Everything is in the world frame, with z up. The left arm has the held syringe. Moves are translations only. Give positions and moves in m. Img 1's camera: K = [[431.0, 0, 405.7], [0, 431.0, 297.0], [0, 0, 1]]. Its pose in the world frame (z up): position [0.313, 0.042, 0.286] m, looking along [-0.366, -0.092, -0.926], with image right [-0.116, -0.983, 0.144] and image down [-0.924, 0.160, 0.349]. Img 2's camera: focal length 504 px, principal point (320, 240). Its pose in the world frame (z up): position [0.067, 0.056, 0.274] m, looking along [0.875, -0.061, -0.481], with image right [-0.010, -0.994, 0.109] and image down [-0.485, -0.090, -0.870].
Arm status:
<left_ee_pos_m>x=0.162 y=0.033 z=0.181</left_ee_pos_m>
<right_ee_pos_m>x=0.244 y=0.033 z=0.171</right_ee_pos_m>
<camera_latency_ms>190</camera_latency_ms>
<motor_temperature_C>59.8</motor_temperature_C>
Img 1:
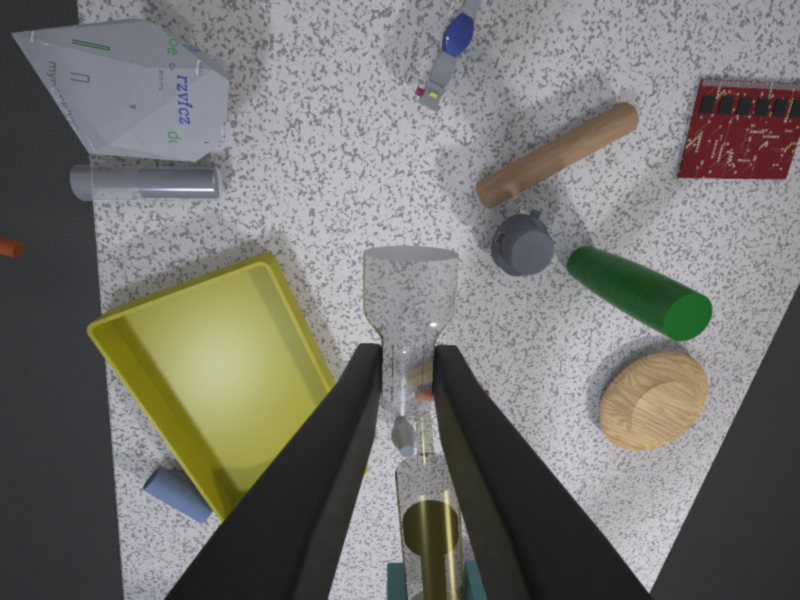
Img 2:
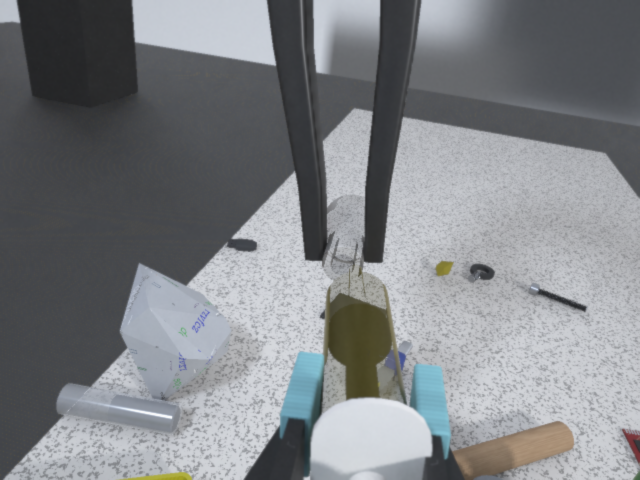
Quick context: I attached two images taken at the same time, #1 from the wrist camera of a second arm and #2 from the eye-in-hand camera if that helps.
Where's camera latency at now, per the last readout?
190 ms
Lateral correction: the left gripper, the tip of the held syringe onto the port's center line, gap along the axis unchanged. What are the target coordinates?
x=0.163 y=0.038 z=0.181
